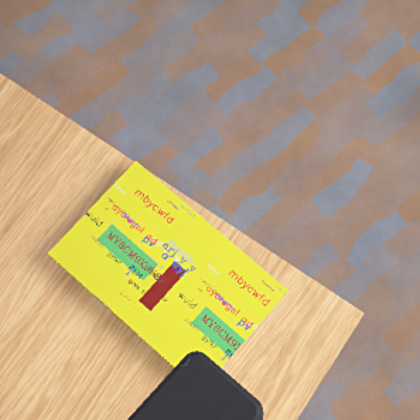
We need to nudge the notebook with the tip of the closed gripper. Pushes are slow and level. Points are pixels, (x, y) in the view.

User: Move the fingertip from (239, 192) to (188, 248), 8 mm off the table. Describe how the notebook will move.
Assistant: It slides along with almost no turn.
